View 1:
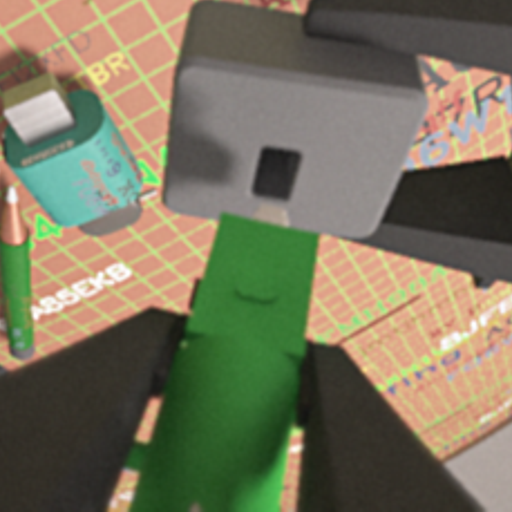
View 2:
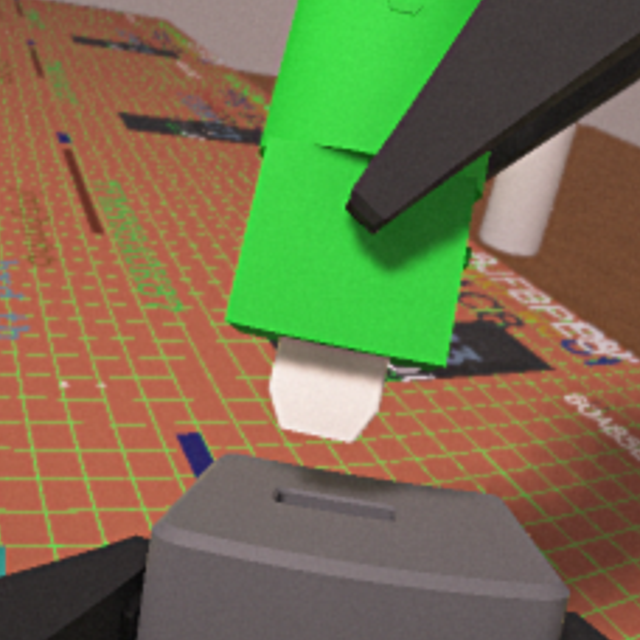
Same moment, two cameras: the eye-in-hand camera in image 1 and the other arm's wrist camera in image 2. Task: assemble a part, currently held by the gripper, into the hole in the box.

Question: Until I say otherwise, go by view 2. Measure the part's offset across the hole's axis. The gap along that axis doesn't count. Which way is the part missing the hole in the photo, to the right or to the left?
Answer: It's missing it to the left.
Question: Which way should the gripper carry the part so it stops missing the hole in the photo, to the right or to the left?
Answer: It should carry it to the right.
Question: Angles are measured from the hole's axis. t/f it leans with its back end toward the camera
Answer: false
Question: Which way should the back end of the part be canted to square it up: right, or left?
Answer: It should be canted left.
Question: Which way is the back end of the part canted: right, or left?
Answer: It's canted right.
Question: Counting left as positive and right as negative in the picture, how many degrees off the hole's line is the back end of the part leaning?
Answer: -2°
